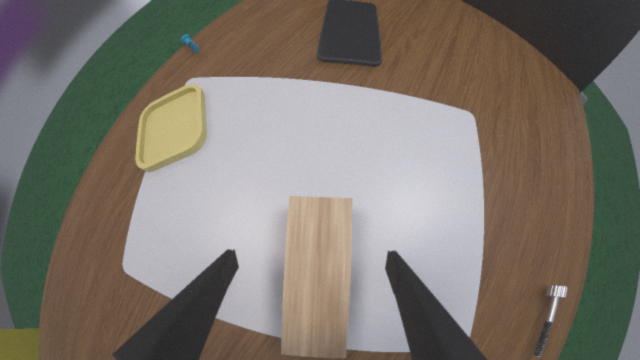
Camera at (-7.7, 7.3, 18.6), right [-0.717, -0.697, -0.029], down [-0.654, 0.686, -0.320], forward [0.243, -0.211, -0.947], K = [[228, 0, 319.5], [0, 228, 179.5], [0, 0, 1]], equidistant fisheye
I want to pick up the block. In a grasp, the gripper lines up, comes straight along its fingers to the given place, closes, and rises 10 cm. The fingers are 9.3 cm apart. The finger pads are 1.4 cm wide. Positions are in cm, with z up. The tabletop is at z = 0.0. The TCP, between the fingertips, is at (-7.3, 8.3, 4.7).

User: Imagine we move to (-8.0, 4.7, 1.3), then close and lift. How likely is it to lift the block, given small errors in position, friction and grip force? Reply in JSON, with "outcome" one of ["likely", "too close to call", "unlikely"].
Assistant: {"outcome": "too close to call"}

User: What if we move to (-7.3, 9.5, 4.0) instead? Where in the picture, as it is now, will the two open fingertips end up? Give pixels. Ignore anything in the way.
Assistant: (229, 269) and (371, 273)

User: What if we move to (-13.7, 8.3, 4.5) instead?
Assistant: (309, 330) and (449, 317)

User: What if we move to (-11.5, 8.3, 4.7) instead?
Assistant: (282, 307) and (430, 299)

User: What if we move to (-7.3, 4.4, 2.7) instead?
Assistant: (285, 220) and (413, 218)
